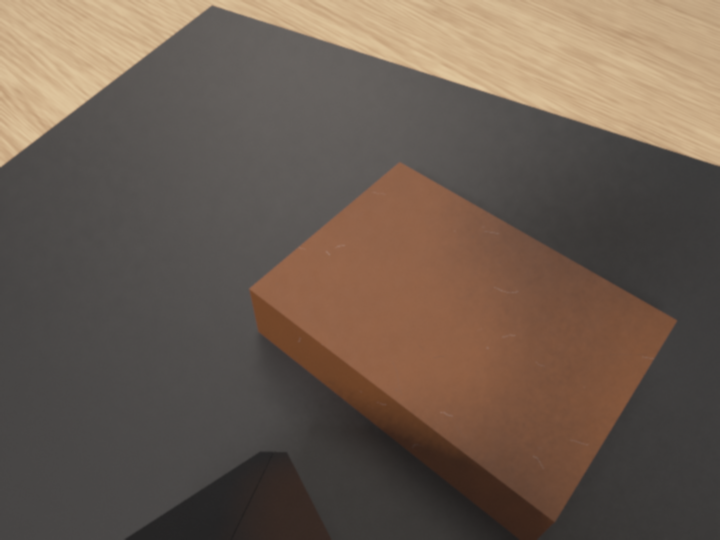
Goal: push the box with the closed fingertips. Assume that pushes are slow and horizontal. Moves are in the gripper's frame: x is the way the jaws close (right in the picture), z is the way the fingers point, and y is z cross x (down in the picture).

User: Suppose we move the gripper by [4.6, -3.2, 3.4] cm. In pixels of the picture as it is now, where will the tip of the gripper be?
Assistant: [436, 335]

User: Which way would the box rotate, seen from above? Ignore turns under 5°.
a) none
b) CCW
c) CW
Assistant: a

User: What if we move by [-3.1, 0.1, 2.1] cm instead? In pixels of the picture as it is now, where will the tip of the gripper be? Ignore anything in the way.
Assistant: [181, 443]

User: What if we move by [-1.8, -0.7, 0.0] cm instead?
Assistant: [205, 452]

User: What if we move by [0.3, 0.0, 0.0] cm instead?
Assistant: [286, 479]

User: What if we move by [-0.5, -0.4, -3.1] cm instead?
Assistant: [232, 531]
